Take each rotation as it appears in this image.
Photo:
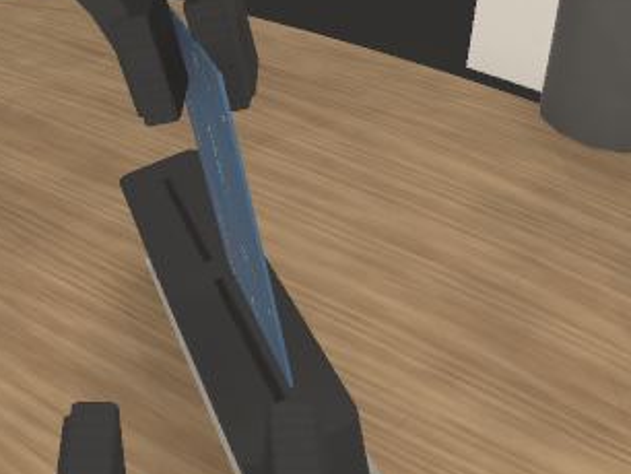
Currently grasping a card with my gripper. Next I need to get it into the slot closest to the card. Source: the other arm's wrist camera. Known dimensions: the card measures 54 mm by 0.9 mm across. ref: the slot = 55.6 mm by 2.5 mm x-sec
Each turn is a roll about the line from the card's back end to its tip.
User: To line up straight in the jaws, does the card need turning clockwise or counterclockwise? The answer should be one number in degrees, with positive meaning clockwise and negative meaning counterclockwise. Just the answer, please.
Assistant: 21
